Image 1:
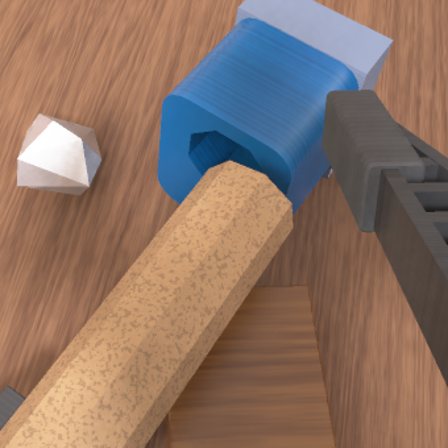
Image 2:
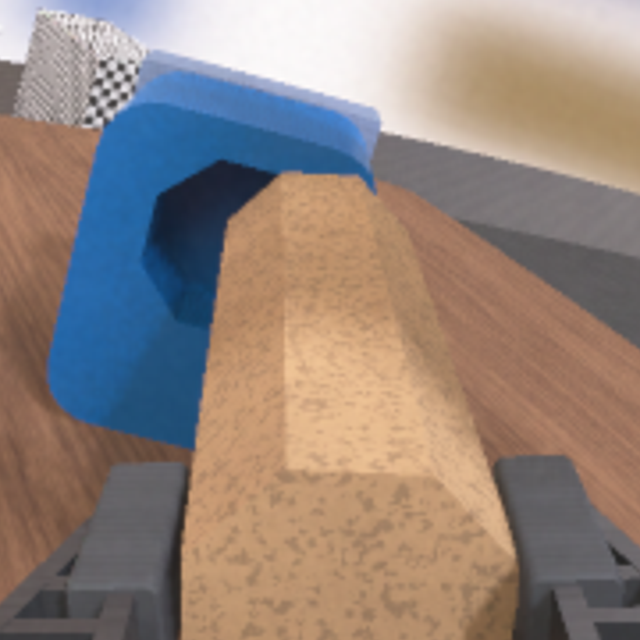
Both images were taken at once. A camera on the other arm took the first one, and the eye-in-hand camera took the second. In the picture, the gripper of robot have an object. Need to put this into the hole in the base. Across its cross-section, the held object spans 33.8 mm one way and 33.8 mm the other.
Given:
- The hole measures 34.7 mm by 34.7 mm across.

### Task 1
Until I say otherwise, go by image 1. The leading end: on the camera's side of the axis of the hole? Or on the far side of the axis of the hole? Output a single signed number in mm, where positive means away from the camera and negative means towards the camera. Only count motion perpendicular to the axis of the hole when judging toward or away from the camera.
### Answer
-9
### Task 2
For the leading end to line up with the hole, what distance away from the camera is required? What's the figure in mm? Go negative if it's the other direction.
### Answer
+9
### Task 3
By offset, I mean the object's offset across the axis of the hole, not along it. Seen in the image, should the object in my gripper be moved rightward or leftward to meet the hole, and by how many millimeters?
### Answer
Leftward, 14 mm
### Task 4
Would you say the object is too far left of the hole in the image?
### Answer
No
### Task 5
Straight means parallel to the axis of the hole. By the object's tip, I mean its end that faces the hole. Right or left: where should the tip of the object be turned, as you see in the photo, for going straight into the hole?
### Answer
right
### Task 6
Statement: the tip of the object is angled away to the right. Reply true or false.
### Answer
false
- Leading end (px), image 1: [250, 197]
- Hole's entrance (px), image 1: [227, 167]
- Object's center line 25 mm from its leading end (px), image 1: [213, 248]
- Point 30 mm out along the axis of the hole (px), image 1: [181, 222]
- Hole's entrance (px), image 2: [233, 251]
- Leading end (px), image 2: [315, 260]
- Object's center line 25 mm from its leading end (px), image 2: [319, 301]
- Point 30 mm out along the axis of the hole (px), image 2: [223, 294]
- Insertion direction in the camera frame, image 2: [-0.03, -0.46, 0.89]
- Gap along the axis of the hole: 9 mm
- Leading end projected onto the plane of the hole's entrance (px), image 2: [315, 248]
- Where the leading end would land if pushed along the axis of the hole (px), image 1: [263, 181]
